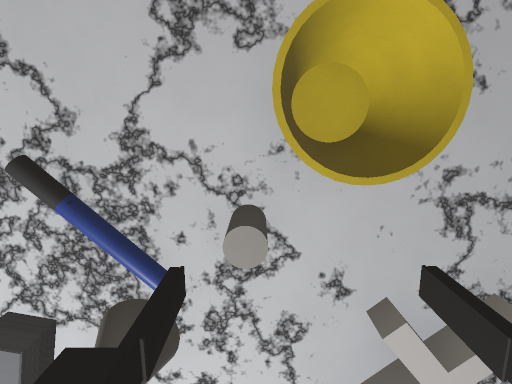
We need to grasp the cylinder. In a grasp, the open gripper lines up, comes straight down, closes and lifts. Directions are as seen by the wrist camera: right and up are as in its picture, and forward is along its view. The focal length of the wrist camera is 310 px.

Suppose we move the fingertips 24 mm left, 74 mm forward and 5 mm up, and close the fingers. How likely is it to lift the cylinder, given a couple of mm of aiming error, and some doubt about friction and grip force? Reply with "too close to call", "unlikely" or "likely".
likely

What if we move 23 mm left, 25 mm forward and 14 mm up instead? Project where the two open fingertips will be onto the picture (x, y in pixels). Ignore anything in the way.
[149, 235] and [343, 234]

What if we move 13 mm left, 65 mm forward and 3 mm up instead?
[188, 245] and [340, 244]

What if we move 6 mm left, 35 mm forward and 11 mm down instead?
[188, 282] and [369, 281]

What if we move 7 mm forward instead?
[189, 276] and [410, 275]

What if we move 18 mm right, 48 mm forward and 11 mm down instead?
[237, 274] and [405, 274]
